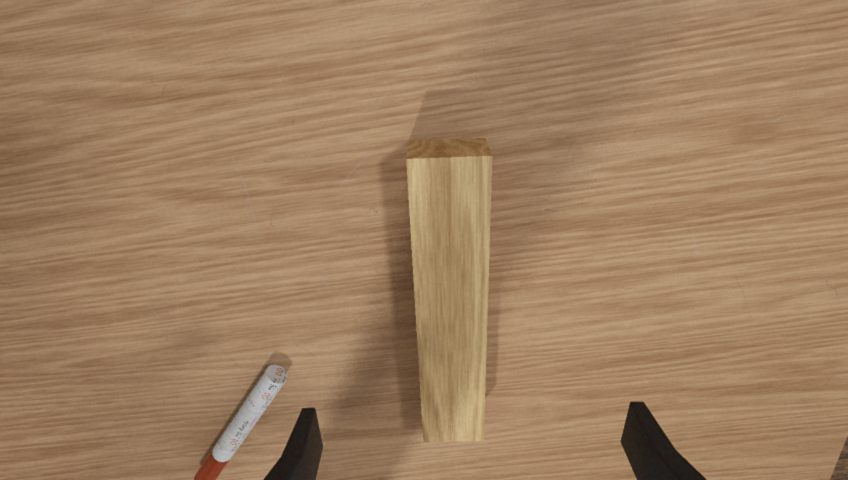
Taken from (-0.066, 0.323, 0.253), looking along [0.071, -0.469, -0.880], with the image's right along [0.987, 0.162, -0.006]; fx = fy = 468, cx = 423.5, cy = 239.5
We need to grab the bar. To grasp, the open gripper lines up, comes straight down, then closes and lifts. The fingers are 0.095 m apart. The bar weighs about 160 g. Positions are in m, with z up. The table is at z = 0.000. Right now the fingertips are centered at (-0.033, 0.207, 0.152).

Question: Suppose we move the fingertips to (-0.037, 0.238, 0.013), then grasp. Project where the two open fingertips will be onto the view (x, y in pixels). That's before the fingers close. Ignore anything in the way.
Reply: (367, 175) and (543, 170)

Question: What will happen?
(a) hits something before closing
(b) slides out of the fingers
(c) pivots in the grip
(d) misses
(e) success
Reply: e

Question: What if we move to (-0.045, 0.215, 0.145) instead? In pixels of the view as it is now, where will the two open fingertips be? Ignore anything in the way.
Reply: (288, 386) and (589, 380)

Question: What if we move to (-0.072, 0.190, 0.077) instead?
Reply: (266, 308) and (470, 304)

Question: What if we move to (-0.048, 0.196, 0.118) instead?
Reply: (296, 371) and (543, 366)

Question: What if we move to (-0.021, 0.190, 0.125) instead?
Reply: (362, 404) and (612, 399)

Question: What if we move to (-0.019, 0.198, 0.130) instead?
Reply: (369, 400) and (631, 395)

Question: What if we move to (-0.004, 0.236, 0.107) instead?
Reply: (426, 283) and (683, 276)

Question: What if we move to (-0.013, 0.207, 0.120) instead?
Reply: (388, 363) and (642, 358)

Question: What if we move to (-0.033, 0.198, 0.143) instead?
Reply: (323, 423) and (605, 418)
